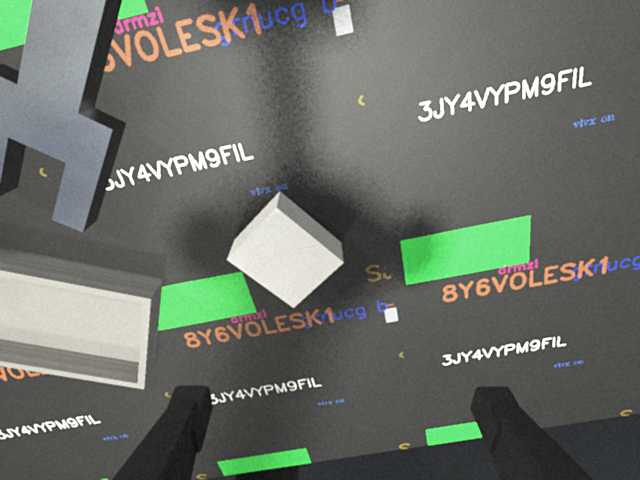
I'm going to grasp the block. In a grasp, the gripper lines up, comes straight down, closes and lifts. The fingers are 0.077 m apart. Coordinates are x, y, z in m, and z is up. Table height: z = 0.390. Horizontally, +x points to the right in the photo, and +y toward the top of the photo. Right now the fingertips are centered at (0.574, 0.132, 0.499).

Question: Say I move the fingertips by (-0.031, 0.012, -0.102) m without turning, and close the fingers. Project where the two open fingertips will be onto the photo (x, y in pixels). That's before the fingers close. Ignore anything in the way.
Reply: (192, 216) and (344, 218)

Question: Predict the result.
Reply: It slips out as the fingers close.

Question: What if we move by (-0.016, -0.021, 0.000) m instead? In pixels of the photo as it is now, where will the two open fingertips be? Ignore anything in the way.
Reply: (168, 443) and (409, 443)

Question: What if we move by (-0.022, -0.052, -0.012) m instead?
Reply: (179, 469) and (381, 468)

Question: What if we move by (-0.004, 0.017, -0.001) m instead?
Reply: (191, 351) and (468, 353)

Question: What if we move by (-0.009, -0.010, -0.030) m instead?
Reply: (209, 351) and (416, 352)
